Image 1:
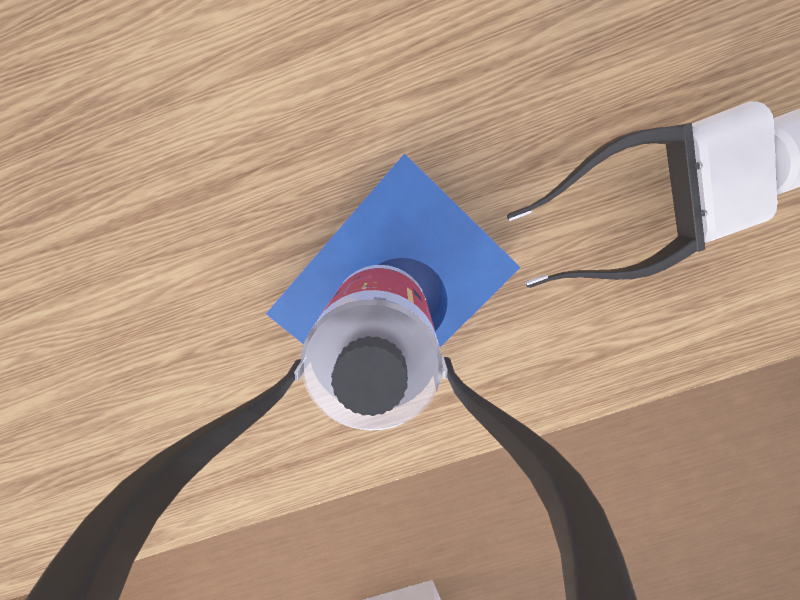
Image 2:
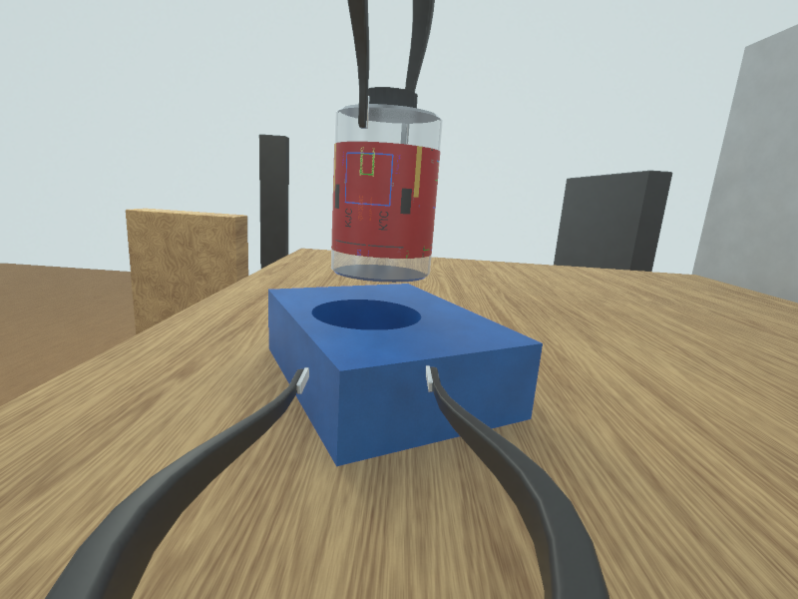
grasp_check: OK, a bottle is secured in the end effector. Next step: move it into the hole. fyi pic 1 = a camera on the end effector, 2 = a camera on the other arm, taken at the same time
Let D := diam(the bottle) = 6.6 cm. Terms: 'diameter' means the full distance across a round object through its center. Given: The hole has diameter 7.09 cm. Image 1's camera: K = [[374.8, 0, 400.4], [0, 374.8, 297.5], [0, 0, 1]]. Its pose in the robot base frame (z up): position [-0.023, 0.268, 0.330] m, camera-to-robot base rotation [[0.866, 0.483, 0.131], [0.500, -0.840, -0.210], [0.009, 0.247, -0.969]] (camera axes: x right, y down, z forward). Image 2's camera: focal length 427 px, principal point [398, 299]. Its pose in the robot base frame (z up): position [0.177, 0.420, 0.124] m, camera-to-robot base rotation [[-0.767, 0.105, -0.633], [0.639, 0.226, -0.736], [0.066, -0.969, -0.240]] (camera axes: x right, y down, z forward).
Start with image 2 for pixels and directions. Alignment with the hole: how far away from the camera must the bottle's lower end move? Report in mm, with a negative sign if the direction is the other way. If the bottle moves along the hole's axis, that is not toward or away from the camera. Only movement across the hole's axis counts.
-13.8
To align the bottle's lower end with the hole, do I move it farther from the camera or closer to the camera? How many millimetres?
closer, 13.8 mm
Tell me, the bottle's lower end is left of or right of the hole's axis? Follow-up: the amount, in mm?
right, 7.5 mm
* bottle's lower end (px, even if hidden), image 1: [380, 310]
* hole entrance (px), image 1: [402, 303]
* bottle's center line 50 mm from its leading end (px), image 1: [376, 333]
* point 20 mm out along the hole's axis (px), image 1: [402, 310]
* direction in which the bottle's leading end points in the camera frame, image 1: [-0.01, -0.25, 0.97]
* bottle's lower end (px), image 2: [380, 272]
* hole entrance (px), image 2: [367, 312]
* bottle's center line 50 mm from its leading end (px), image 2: [384, 195]
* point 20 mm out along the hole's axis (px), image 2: [368, 282]
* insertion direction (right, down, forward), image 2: [-0.07, 0.97, 0.24]
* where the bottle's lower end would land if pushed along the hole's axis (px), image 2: [378, 308]
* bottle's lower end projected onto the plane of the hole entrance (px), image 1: [382, 301]
